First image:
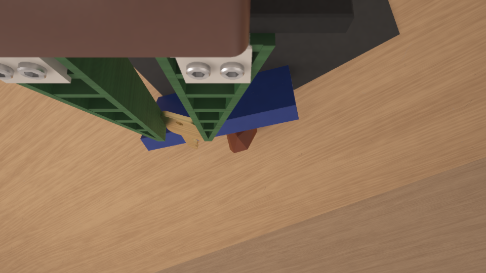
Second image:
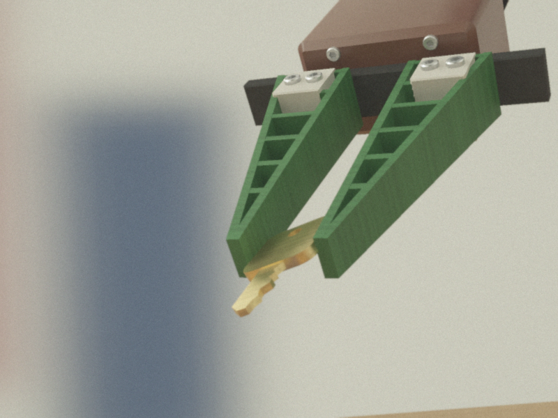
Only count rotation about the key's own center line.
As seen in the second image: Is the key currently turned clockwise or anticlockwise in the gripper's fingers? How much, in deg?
Anticlockwise, 18 degrees
